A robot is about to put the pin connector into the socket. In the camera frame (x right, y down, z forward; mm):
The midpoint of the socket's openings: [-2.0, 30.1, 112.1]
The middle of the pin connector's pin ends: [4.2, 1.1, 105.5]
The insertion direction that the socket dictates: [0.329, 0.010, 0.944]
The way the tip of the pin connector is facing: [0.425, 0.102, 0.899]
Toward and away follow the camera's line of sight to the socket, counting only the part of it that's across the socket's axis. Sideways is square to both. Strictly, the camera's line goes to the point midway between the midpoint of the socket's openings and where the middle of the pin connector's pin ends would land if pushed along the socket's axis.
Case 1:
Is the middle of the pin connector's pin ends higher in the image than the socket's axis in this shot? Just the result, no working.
yes

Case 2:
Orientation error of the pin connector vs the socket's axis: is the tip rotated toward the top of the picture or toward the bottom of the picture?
down

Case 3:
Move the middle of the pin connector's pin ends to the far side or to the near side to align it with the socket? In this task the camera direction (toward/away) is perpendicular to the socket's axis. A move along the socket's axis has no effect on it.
far side

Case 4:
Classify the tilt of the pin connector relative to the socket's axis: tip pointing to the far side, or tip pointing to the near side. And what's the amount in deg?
3.6° to the near side
